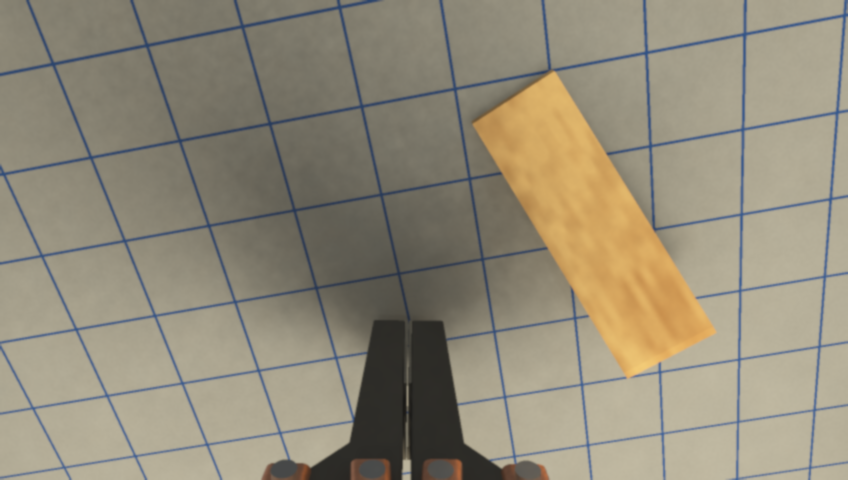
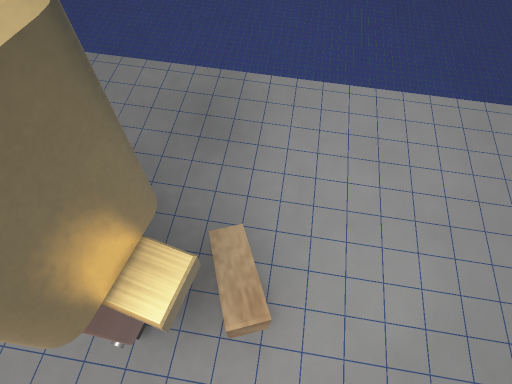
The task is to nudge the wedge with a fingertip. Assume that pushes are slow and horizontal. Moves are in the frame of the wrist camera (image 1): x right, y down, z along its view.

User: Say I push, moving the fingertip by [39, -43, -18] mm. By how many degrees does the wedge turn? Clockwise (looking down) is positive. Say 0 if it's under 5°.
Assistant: 39

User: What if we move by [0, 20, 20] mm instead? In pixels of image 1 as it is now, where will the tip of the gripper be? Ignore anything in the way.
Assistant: [409, 412]

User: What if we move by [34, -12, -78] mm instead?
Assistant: [639, 371]

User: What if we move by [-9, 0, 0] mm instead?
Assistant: [373, 354]
